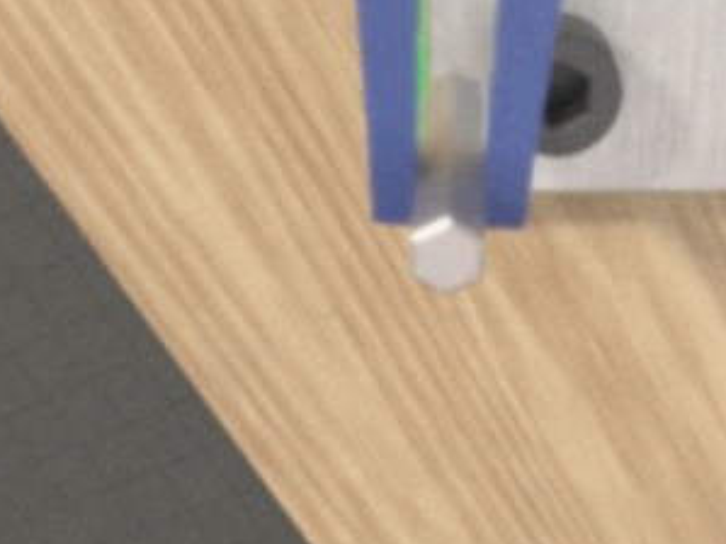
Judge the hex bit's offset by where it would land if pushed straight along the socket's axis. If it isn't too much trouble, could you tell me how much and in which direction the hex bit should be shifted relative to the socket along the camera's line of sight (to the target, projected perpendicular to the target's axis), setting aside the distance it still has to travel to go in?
2.6 mm away from the camera
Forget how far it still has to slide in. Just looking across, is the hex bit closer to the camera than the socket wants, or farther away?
closer
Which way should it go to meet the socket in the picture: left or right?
Right
